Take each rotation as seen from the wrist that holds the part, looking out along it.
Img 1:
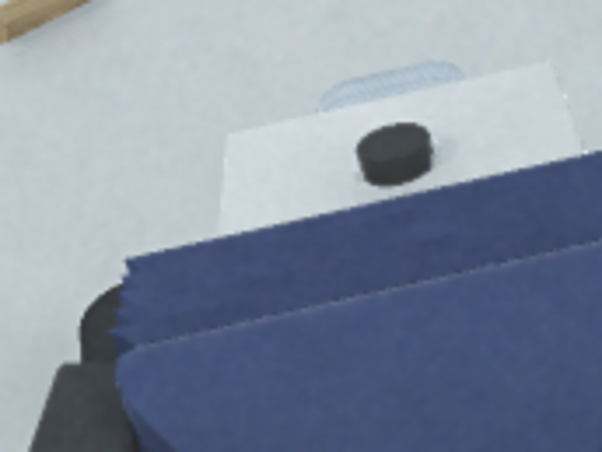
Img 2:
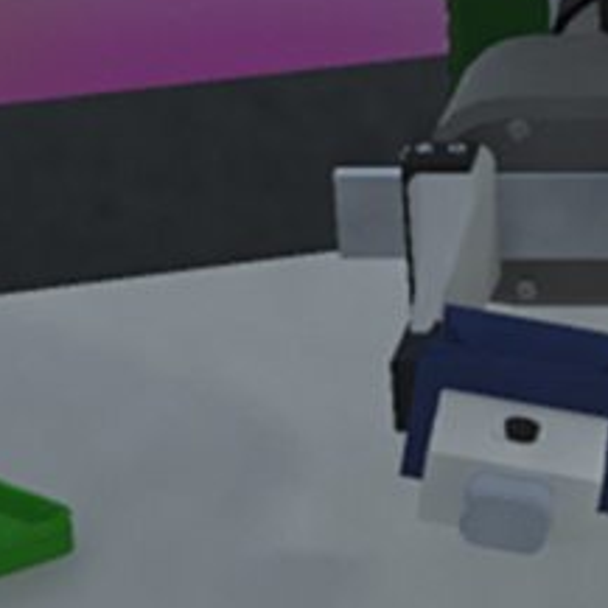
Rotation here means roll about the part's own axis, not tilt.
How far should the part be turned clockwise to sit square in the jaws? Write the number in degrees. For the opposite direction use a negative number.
+12.4

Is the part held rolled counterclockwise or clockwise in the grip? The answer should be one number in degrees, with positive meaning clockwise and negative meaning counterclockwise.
-12.4

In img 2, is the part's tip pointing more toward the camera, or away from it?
toward
